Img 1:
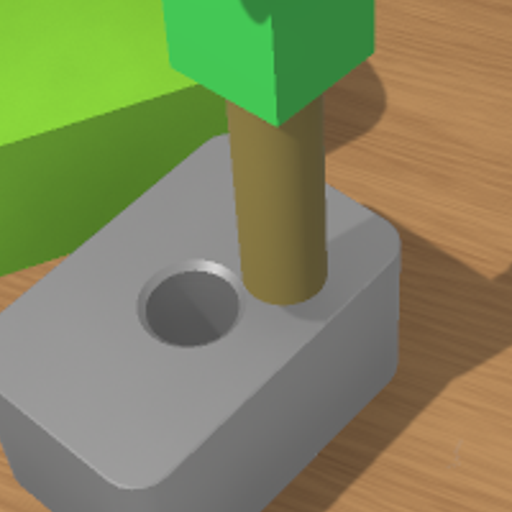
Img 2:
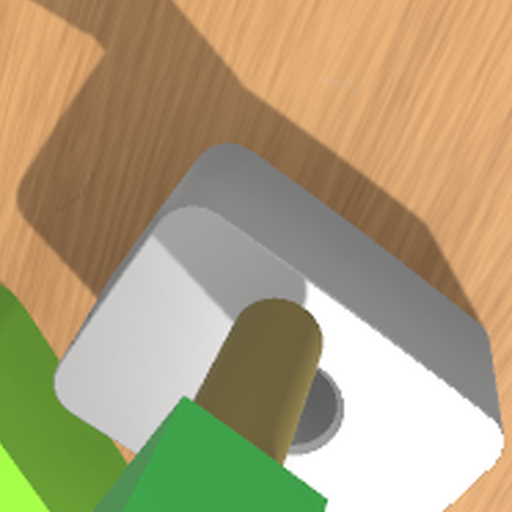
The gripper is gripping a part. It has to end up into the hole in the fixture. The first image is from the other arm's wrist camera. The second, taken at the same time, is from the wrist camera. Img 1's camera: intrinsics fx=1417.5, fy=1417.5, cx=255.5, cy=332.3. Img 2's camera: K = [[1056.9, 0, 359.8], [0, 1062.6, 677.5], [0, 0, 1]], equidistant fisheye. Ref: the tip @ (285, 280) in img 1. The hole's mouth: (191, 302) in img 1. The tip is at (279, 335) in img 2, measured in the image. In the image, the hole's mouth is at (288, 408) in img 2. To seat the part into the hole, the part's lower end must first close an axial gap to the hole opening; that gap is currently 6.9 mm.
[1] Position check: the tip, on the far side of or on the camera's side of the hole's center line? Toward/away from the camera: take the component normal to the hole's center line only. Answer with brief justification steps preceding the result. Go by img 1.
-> Img 1: tip at (285, 280), hole at (191, 302)
Img 2: tip at (279, 335), hole at (288, 408)
Let g be the gap along the axis, d the offset away from img 1's camera, and s the offset to the right in img 1
s ≈ 18.3 mm
In img 1 it looks 1.2 mm out along the axis: 0.61 g + 0.79 d - 0.04 s = 1.2
In img 2 it looks -3.9 mm across the axis (right is positive): -0.93 d - 0.36 s = -3.9
Solving: g = 6.9 mm, d = -2.9 mm
Answer: Camera's side
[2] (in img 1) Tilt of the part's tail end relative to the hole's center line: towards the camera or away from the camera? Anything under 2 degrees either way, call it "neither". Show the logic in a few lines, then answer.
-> If it were straight, the part would be seen about 38° from end-on
It's seen about 43° from end-on
Its tail end leans 43 - 38 = 5° away from the camera, so its tip points towards the camera
Answer: Away
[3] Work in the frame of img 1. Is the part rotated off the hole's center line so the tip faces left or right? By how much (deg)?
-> 1 degree left
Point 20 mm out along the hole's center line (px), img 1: (180, 236)
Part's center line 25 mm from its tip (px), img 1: (279, 184)
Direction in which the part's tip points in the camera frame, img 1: [0.05, 0.65, 0.76]
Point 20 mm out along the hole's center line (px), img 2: (277, 464)
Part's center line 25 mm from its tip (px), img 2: (249, 404)
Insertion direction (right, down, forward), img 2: [0.04, -0.69, 0.72]
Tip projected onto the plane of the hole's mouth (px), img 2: (283, 319)
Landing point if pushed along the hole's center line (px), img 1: (286, 302)
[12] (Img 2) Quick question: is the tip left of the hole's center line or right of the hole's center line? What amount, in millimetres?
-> 4.3 mm left
